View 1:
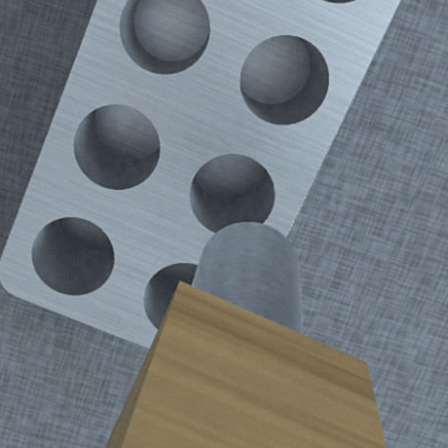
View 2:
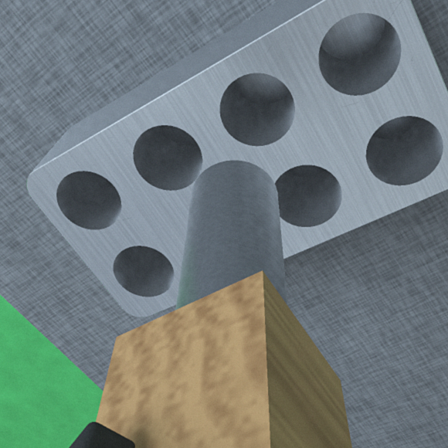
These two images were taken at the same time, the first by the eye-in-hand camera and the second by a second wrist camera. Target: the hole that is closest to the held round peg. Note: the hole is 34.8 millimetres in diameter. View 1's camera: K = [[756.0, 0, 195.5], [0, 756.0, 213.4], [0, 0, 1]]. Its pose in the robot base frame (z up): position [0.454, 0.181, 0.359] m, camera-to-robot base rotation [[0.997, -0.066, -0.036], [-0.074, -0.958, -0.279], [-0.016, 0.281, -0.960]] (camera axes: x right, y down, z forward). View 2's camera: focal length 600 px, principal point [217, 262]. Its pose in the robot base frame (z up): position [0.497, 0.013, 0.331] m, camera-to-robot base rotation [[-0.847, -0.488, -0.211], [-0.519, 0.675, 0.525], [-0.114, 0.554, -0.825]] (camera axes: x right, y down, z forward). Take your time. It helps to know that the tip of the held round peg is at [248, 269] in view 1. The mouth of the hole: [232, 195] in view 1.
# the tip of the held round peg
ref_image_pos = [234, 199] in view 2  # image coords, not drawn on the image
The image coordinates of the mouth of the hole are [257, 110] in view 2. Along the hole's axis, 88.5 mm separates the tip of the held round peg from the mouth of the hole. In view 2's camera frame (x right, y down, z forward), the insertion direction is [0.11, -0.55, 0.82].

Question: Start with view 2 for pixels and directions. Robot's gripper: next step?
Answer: Tilt the held round peg's tail end 5 deg left and 2 deg closer to the camera, pivoting on its tip. Shift the held round peg 2.5 mm right. Then slide it straight in.
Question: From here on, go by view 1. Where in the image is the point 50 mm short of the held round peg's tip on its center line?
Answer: [239, 346]
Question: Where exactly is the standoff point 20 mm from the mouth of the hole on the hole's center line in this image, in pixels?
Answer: [233, 209]
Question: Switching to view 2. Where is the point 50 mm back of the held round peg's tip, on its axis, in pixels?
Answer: [232, 293]
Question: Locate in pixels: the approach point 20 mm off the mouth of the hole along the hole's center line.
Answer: [254, 126]
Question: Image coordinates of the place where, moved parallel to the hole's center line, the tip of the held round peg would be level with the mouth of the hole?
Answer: [251, 109]
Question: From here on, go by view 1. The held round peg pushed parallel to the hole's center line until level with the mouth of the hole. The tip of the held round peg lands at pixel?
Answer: [237, 193]
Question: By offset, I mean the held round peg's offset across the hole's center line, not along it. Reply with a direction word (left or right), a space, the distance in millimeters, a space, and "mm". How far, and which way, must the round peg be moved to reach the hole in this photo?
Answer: left 2.2 mm
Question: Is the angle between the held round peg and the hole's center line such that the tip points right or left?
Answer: Right
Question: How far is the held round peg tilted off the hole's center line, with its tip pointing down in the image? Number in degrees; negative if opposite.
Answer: 0
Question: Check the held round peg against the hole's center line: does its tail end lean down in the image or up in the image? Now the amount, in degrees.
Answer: 0 deg
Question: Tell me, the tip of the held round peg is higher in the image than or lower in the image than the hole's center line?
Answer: Higher
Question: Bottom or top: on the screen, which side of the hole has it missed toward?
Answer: top
